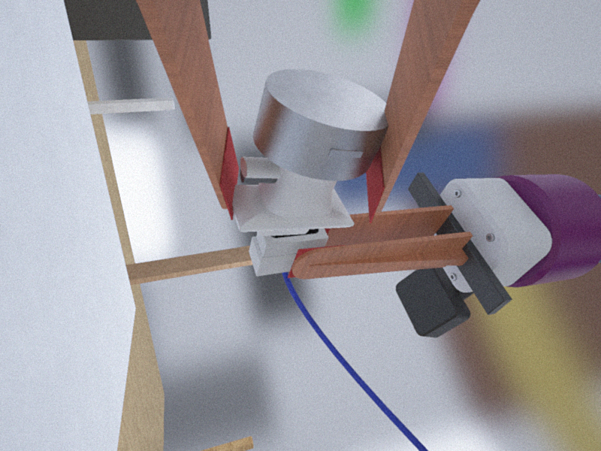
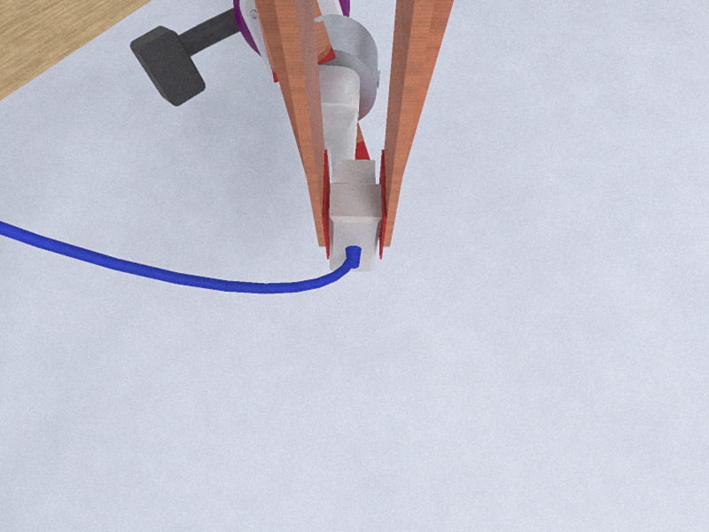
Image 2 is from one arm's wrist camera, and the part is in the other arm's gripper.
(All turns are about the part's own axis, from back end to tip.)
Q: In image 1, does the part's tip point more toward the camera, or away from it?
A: away
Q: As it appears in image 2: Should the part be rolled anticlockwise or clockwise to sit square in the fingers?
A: anticlockwise
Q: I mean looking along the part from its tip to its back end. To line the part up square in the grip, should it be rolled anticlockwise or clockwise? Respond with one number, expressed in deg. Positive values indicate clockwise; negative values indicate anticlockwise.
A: -21
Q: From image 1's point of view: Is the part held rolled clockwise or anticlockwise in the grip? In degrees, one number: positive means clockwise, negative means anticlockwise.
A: -21
